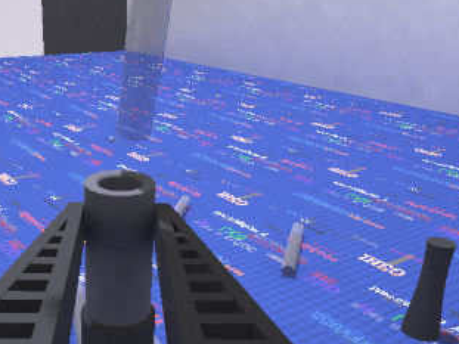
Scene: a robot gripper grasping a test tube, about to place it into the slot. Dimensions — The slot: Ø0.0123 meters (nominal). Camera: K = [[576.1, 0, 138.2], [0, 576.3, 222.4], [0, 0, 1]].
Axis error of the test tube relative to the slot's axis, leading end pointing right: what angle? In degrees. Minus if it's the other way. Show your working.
Leading end at [133, 132]
30 mm back along its center line: [147, 30]
If it were straight, that would be at [135, 21]
The difference has a component of 10.9 px right
At about 3.88 px/mm, that's 10.9 / 3.88 = 2.8 mm
Its rear end leans asin(2.8 / 30) = 5° that way, so its leading end points left
Final answer: -5
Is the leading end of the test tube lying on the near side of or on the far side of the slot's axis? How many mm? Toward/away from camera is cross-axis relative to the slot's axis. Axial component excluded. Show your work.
Leading end at [133, 132], slot at [120, 182]
Gap along the axis ≈ 11.0 mm
Pushed straight in, it lands at [132, 169]
Its miss has a component of 13.2 px to the far side
Scale that way ≈ 1.22 px/mm
Offset = 13.2 / 1.22 = 10.8 mm
Final answer: 10.8 mm to the far side
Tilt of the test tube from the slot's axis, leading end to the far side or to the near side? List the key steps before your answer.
If it were straight, the test tube would be seen about 74° from end-on
It's seen about 59° from end-on
Its rear end leans 74 - 59 = 15° to the near side, so its leading end points to the far side
Final answer: far side
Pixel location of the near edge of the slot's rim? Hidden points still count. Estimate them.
[119, 190]
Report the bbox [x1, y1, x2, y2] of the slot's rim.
[97, 174, 142, 190]
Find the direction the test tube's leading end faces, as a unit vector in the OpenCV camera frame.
[-0.12, 0.76, 0.64]
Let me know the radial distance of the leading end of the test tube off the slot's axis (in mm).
11.4
